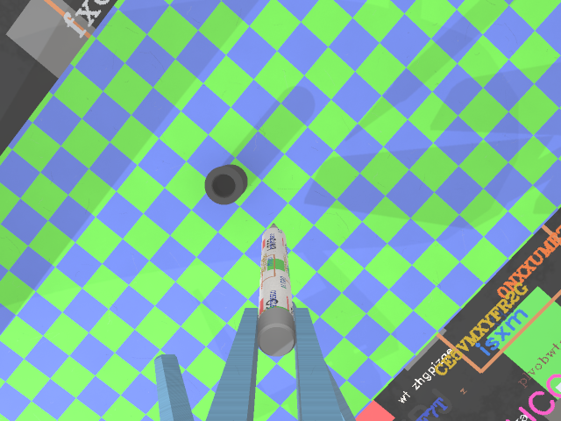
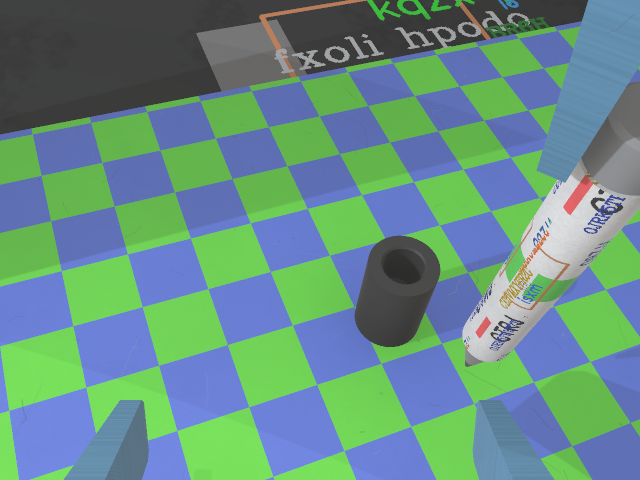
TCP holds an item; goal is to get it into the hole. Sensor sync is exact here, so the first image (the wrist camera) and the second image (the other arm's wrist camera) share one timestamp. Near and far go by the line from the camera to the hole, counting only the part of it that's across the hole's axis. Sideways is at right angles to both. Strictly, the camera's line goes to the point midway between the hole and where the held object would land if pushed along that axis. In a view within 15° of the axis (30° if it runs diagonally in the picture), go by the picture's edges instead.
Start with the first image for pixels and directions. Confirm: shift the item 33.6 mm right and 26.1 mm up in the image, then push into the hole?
No. That move goes the wrong way. Swing the item's back end 9 deg up in the image, pivoting on its leading end. Move the item 33.6 mm left and 26.1 mm up in the image. Then guide it straight in.
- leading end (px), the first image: (273, 224)
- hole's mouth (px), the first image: (223, 185)
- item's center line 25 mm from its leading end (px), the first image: (274, 237)
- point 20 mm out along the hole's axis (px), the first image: (219, 188)
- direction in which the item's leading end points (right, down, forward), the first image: [-0.02, -0.30, 0.95]
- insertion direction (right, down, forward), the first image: [0.01, -0.14, 0.99]
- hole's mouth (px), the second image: (404, 265)
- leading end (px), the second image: (467, 364)
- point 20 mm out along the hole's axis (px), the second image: (415, 231)
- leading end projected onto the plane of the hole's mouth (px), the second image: (466, 366)
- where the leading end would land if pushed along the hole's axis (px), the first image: (273, 223)
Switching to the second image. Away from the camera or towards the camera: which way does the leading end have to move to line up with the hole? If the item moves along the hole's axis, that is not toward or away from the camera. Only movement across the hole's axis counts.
away
